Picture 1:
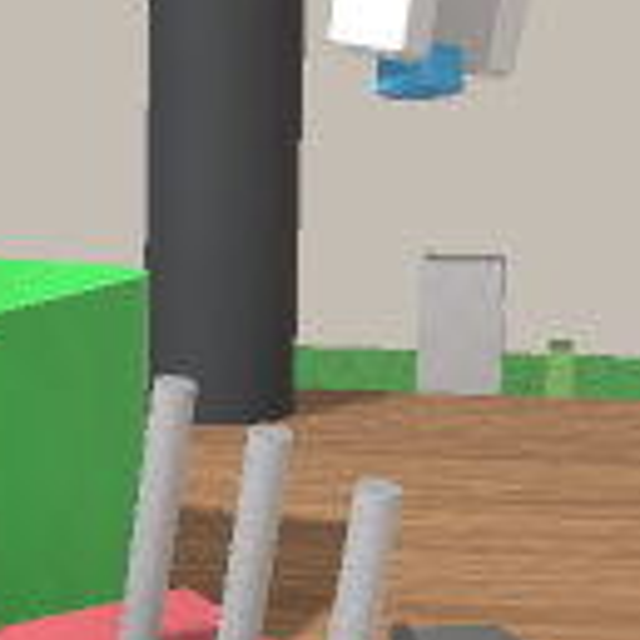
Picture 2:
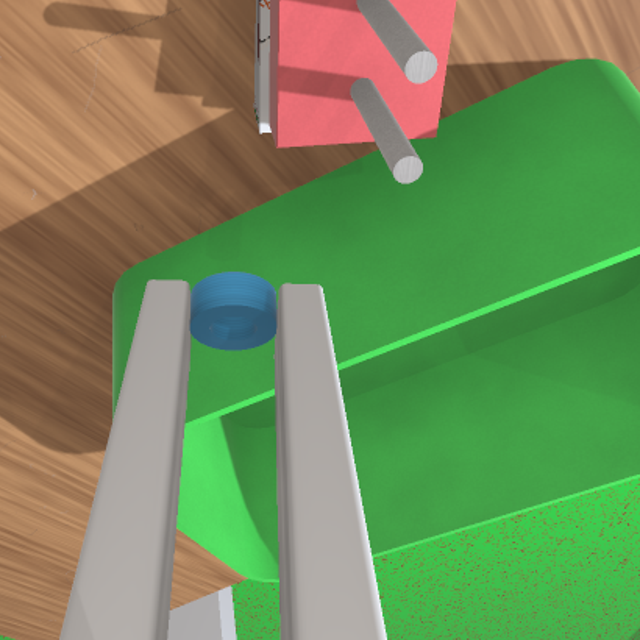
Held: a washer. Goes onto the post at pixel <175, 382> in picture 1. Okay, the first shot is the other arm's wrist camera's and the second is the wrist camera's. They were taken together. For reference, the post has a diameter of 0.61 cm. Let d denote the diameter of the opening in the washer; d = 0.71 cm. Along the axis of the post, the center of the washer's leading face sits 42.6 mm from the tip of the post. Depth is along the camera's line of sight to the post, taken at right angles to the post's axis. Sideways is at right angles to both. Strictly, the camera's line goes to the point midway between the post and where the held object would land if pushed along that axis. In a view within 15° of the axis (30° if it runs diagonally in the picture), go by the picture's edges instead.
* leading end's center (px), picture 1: (421, 92)
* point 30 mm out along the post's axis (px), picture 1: (202, 177)
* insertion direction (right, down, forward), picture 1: [-0.12, 0.97, 0.21]
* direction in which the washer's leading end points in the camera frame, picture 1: [0.03, 0.99, -0.13]
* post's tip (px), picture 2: (408, 170)
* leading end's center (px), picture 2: (233, 295)
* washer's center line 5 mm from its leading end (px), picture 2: (233, 322)
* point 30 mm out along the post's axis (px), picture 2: (453, 249)
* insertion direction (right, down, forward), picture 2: [-0.08, -0.63, 0.78]
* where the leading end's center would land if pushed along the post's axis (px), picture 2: (213, 170)
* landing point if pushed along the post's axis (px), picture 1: (379, 361)
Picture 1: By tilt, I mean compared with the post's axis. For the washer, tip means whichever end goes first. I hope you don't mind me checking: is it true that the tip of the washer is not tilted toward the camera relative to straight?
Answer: No
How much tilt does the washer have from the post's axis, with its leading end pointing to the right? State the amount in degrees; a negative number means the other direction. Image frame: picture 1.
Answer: +11
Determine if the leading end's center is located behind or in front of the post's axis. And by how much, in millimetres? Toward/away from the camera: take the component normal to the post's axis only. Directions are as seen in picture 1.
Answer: behind, 25.8 mm
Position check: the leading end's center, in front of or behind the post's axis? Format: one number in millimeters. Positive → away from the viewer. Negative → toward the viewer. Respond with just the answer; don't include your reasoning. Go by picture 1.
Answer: +25.8
